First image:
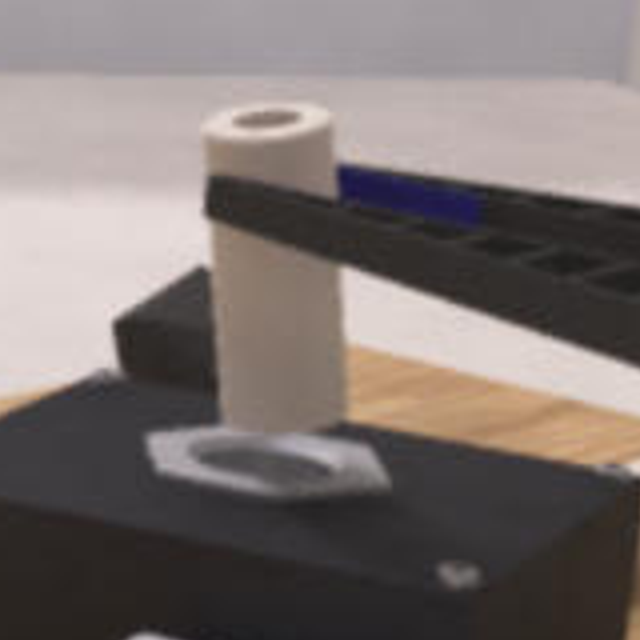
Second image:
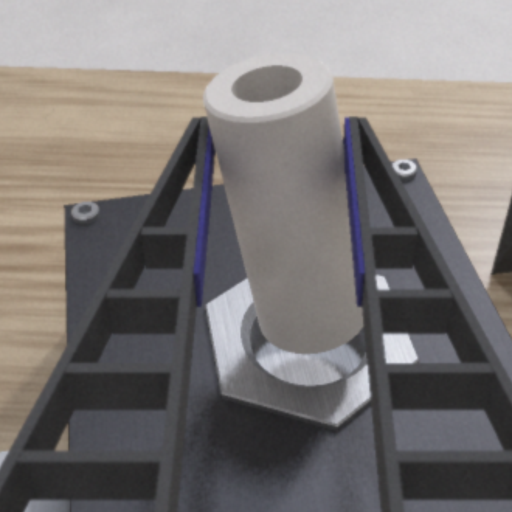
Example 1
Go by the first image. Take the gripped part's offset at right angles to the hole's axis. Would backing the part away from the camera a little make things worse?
No

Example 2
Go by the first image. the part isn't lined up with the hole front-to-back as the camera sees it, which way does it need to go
back, away from the camera

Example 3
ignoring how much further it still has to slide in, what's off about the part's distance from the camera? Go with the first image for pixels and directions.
it's too close

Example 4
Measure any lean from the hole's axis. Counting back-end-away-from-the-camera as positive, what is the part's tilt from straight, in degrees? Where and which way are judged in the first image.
-6 degrees

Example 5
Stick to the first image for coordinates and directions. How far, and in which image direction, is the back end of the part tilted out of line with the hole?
9° to the left

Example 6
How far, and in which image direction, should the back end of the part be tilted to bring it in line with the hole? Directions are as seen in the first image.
9° to the right

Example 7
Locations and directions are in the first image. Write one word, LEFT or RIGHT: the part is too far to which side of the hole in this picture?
RIGHT

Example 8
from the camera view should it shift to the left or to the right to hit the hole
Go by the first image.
to the left

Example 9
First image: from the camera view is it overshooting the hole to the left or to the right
to the right
